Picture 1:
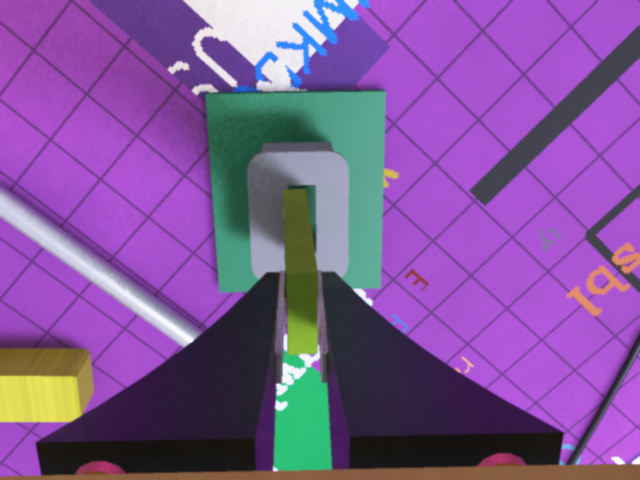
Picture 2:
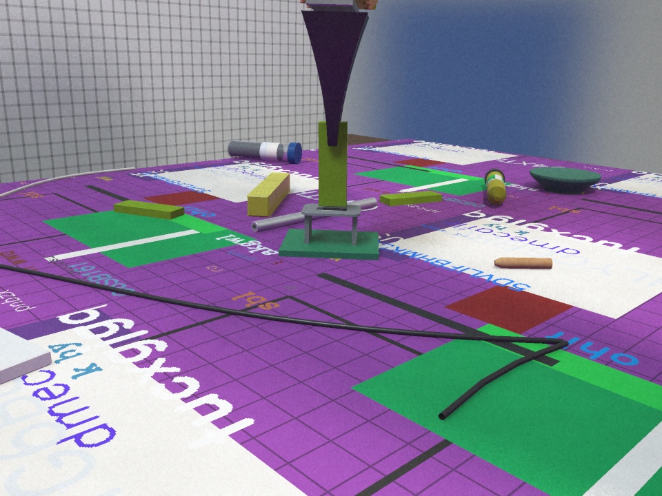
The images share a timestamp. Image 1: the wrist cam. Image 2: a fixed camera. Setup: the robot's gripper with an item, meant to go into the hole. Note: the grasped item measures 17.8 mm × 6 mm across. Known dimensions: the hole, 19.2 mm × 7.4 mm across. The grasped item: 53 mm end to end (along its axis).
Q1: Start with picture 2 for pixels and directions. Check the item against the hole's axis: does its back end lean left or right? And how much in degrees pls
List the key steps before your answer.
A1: Leading end at (332, 205)
30 mm back along its center line: (332, 158)
If it were straight, that would be at (333, 158)
The difference has a component of 0.8 px left
At about 1.59 px/mm, that's 0.8 / 1.59 = 0.5 mm
Its back end leans asin(0.5 / 30) = 1° that way, so its leading end points right
Final answer: Left, 1°
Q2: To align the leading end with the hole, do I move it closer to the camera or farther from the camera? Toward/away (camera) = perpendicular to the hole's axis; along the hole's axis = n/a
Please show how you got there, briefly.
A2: Picture 2: leading end at (332, 205), hole at (331, 209)
Picture 1: leading end at (295, 220), hole at (302, 219)
Let g be the gap along the axis, d the offset away from picture 2's camera, and s the offset to the right in picture 2
s ≈ 0.5 mm
In picture 2 it looks 2.6 mm out along the axis: 0.97 g + 0.23 d = 2.6
In picture 1 it looks -2.0 mm across the axis (right is positive): -1.0 d - 0.02 s = -2.0
Solving: g = 2.2 mm, d = 2.0 mm
Final answer: Closer
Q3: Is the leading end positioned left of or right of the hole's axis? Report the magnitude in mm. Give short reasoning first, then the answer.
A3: Leading end at (332, 205), hole at (331, 209)
Gap along the axis ≈ 2.2 mm
Pushed straight in, it lands at (332, 208)
Its miss has a component of 0.8 px right
Scale that way ≈ 1.55 px/mm
Offset = 0.8 / 1.55 = 0.5 mm
Final answer: Right, 0.5 mm
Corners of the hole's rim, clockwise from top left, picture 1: (287, 185), (315, 184), (316, 252), (289, 252)
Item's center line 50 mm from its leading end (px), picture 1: (301, 307)
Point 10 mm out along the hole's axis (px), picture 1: (303, 232)
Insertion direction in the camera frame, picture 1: [-0.04, -0.35, 0.93]
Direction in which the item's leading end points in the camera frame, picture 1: [-0.06, -0.37, 0.93]
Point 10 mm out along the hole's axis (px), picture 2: (332, 194)
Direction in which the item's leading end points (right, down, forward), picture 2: [0.00, 0.95, 0.31]
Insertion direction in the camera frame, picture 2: [-0.02, 0.96, 0.29]
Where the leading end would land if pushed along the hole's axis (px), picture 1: (295, 218)
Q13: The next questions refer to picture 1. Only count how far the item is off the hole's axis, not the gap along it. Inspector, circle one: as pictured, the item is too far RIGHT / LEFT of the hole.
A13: Left
